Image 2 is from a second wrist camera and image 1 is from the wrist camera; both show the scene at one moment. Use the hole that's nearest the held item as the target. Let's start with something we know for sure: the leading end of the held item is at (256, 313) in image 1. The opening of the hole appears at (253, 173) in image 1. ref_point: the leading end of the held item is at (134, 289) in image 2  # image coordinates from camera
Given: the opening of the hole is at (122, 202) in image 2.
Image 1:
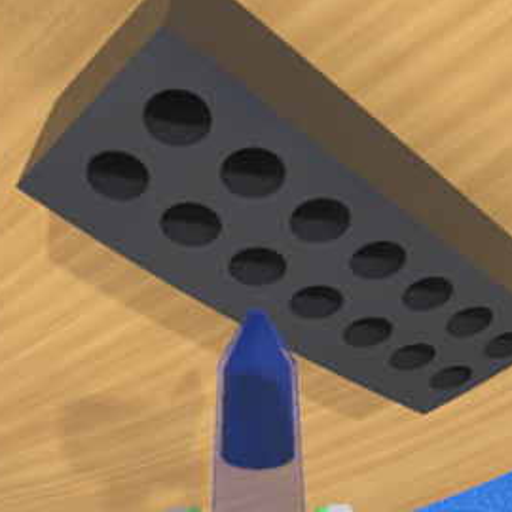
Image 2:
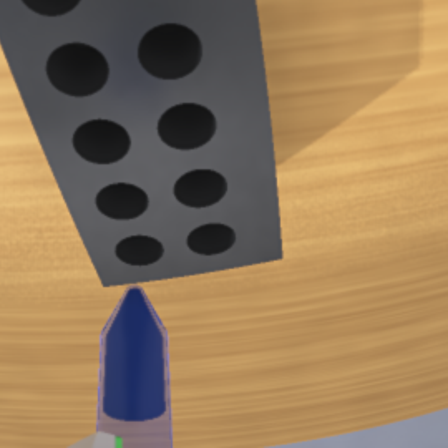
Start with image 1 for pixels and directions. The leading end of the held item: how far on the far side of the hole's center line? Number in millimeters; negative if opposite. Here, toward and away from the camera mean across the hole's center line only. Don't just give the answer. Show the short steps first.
Image 1: tip at (256, 313), hole at (253, 173)
Image 2: tip at (134, 289), hole at (122, 202)
Let g be the gap along the axis, d the offset away from image 1's camera, and s the offset to the right in image 1
s ≈ 0.5 mm
In image 1 it looks 27.4 mm out along the axis: 0.63 g + 0.78 d = 27.4
In image 2 it looks 20.1 mm out along the axis: 0.71 g - 0.6 d - 0.37 s = 20.1
Solving: g = 34.6 mm, d = 7.2 mm
So: 7.2

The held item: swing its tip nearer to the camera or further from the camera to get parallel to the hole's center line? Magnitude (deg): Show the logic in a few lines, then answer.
Tip at (256, 313)
30 mm back along its center line: (257, 452)
If it were straight, that would be at (257, 451)
The difference has a component of 0.9 px further from the camera
At about 2.55 px/mm, that's 0.9 / 2.55 = 0.4 mm
Its tail end leans asin(0.4 / 30) = 1° that way, so its tip points nearer to the camera
So: 1° further

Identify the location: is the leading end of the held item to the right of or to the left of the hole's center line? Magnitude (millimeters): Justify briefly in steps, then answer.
Tip at (256, 313), hole at (253, 173)
Gap along the axis ≈ 34.7 mm
Pushed straight in, it lands at (255, 197)
Its miss has a component of 2.0 px to the right
Scale that way ≈ 4.34 px/mm
Offset = 2.0 / 4.34 = 0.5 mm
So: 0.5 mm right
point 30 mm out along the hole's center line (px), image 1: (253, 271)
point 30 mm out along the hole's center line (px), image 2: (119, 288)
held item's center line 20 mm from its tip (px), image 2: (134, 364)
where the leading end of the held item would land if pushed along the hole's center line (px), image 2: (135, 186)
